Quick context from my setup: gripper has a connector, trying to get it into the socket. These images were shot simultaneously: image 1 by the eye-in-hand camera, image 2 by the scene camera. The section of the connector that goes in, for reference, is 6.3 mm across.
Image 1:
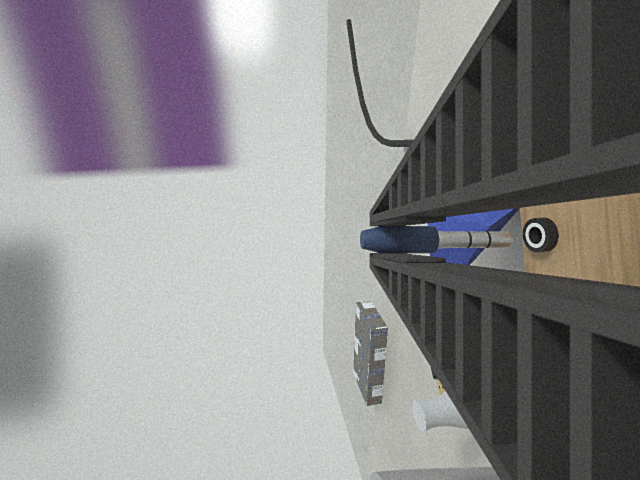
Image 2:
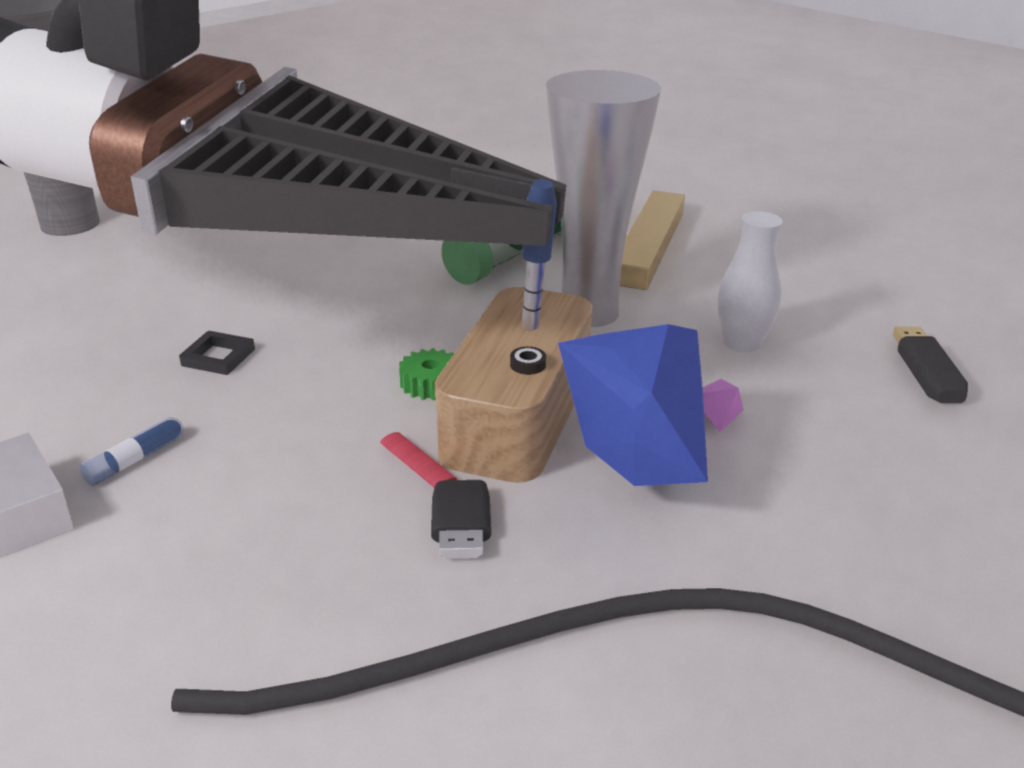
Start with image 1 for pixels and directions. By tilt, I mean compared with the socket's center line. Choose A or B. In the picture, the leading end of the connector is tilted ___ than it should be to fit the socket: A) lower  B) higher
A
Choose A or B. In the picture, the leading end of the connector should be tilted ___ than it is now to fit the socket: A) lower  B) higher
B
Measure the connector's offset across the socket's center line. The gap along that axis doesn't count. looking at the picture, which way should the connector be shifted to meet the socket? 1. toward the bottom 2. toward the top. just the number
2
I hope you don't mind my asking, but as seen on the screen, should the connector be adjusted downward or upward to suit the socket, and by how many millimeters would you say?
Upward, 0.7 mm
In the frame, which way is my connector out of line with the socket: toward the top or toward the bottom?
bottom
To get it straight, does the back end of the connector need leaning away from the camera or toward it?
Toward the camera
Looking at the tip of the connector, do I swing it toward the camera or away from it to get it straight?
Away
